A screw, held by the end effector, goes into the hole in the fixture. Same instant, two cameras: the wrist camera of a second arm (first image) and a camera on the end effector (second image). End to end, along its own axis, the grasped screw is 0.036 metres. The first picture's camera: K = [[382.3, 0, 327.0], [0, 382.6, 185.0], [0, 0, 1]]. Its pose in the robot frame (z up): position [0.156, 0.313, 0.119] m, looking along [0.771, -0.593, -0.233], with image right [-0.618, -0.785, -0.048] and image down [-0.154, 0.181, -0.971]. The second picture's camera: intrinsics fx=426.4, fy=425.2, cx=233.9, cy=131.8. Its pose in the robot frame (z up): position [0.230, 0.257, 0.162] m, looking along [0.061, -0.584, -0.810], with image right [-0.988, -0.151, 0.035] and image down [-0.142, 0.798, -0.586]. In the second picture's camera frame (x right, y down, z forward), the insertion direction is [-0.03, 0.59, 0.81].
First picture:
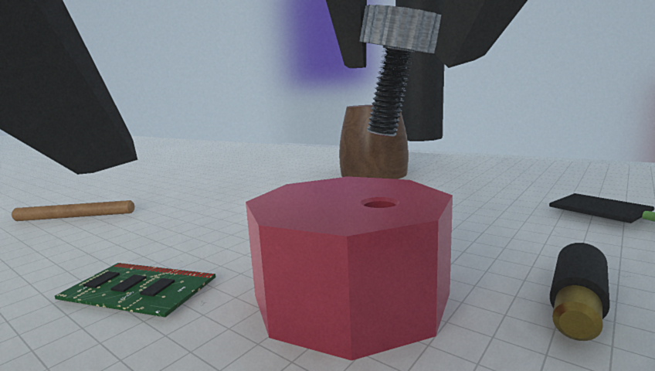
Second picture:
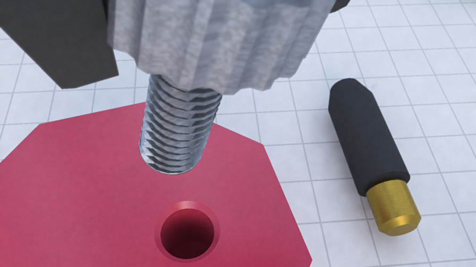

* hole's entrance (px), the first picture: (379, 202)
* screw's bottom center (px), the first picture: (381, 132)
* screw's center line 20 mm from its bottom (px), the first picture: (394, 69)
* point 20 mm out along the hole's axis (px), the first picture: (378, 141)
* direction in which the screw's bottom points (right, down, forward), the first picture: [-0.15, 0.93, 0.35]
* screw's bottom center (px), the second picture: (170, 149)
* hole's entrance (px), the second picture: (187, 230)
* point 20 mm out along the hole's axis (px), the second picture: (180, 179)
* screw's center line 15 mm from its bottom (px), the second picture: (187, 84)
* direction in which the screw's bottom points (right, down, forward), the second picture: [-0.26, 0.60, 0.76]
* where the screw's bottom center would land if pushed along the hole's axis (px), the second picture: (180, 211)
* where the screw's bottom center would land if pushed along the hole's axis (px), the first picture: (382, 198)
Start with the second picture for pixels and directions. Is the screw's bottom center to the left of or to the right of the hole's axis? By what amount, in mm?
0.8 mm left
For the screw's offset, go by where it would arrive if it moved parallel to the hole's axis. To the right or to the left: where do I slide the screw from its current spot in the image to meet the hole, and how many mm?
To the right, 0.8 mm
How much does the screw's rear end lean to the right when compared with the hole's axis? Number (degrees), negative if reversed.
13
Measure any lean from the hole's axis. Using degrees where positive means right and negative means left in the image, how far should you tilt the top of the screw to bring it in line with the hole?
-13°
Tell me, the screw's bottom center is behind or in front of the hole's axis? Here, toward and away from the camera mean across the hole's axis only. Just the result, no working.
behind
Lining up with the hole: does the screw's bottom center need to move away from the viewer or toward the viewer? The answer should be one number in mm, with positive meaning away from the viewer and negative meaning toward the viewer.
-4.2
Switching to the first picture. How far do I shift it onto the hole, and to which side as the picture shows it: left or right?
0.9 mm to the left
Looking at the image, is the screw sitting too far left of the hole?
No
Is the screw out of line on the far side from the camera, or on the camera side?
On the far side from the camera, 4.2 mm.
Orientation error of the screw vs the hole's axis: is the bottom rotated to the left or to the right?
left
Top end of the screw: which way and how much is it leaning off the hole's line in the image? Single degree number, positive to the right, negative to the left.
12°
